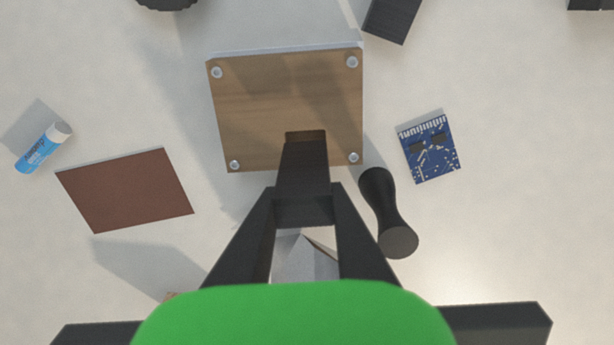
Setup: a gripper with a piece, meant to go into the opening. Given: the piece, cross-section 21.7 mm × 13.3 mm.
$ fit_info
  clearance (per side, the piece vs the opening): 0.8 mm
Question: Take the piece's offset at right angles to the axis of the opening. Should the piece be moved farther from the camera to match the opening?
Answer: Yes
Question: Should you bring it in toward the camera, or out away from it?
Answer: Out away from it
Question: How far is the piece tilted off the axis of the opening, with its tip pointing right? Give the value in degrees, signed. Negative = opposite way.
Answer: 0
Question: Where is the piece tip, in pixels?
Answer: [306, 153]
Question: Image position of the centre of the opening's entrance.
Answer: [305, 142]
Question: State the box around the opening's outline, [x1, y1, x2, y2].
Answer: [283, 129, 327, 156]
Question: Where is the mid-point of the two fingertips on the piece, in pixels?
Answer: [304, 197]
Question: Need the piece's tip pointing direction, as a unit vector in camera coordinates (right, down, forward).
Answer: [0.01, -0.44, 0.90]
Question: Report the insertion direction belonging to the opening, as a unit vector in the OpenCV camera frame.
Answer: [0.01, -0.44, 0.90]
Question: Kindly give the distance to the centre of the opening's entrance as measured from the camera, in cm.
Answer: 18.7 cm
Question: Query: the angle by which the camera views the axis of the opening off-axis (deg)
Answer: 21°
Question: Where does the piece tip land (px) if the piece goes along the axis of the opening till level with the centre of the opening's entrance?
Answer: [306, 139]
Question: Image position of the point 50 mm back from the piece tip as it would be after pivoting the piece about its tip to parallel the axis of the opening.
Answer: [303, 205]
